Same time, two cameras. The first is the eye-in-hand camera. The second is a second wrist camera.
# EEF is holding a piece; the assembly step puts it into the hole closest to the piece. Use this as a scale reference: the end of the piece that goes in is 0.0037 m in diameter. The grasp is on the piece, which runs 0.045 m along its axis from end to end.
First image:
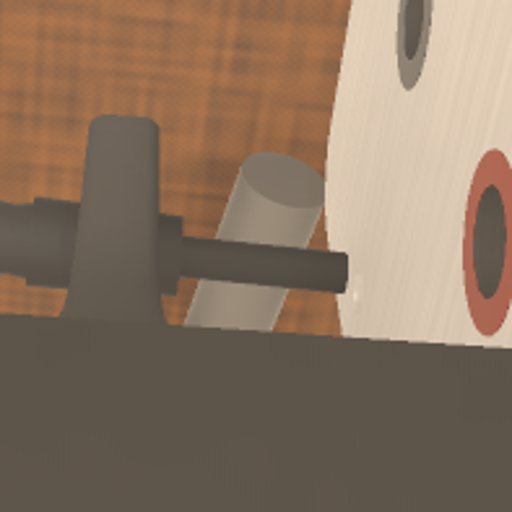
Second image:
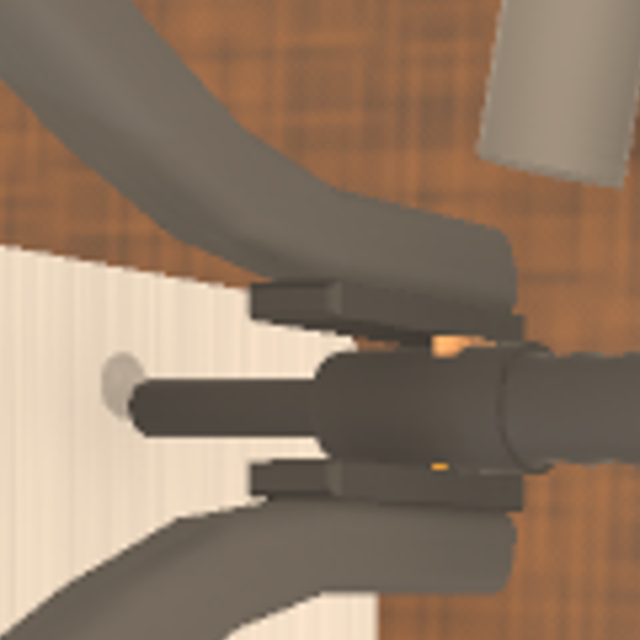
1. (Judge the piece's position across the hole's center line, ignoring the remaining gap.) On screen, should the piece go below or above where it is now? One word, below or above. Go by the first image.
below
